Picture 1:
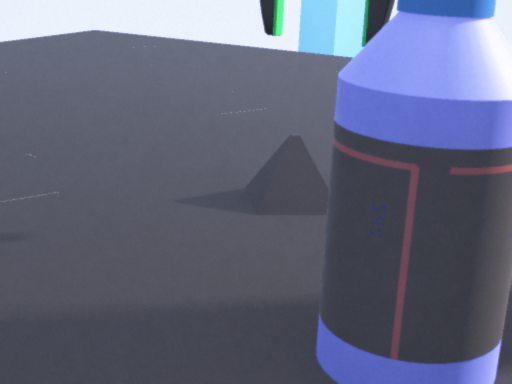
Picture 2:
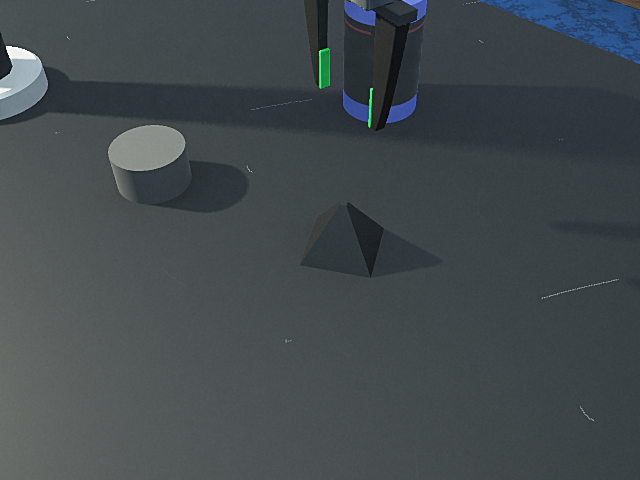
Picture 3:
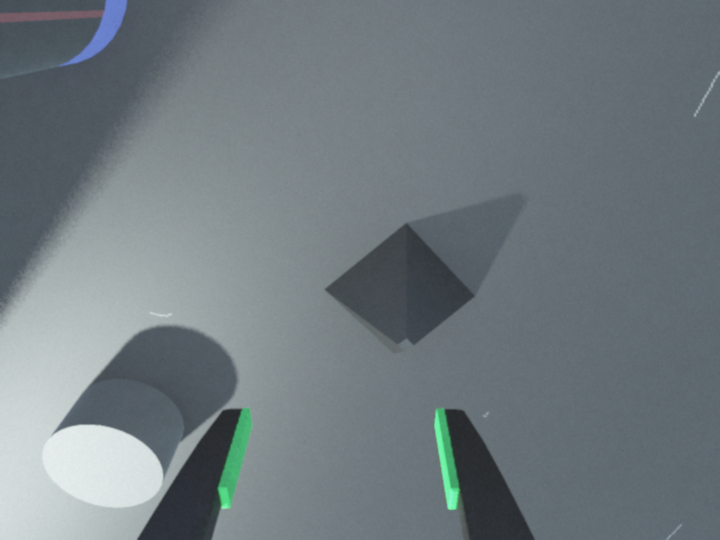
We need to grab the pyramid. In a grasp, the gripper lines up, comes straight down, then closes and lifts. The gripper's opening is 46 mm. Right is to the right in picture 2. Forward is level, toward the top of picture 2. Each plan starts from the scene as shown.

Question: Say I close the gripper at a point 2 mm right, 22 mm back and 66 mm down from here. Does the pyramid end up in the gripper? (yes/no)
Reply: no

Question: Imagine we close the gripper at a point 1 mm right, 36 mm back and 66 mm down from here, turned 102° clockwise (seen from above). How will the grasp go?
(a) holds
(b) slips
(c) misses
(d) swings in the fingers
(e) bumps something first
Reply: b

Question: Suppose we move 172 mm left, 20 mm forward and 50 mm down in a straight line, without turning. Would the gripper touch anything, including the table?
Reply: No.

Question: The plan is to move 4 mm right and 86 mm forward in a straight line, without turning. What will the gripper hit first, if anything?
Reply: Nothing
